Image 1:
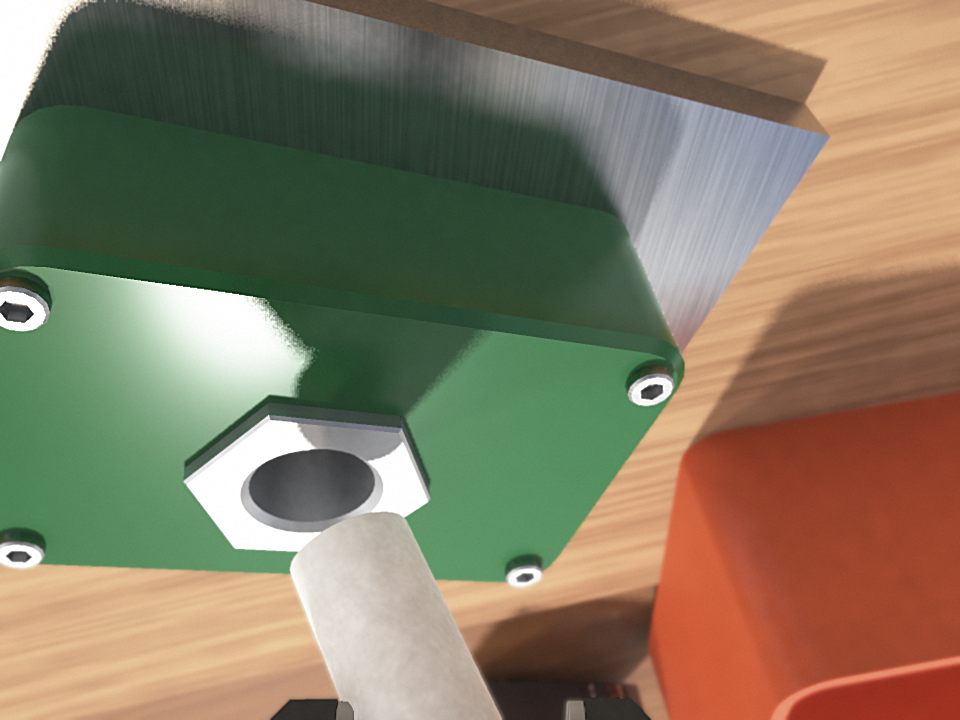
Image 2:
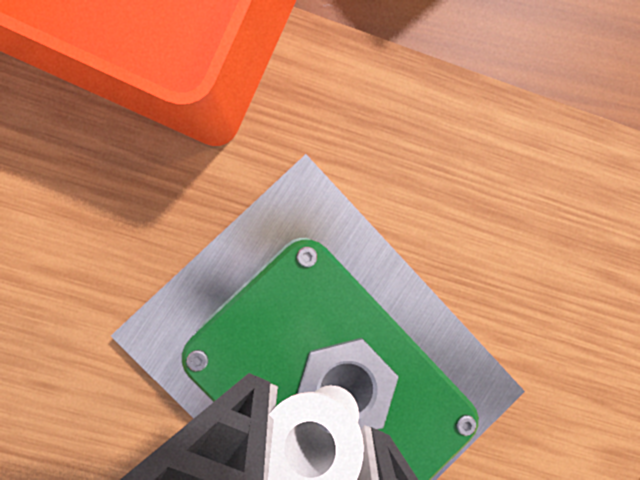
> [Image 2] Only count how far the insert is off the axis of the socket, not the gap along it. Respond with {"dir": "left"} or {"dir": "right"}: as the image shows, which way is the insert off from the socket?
{"dir": "left"}

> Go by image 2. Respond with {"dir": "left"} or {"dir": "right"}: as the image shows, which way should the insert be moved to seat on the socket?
{"dir": "right"}

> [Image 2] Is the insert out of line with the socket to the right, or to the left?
left

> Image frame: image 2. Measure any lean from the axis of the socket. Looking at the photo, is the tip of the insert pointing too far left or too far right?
It's pointing too far right.

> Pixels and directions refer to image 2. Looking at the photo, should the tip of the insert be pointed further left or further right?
It should be pointed further left.

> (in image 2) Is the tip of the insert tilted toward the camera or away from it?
away

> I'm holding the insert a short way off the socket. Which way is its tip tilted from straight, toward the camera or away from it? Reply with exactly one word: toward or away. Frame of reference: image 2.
away
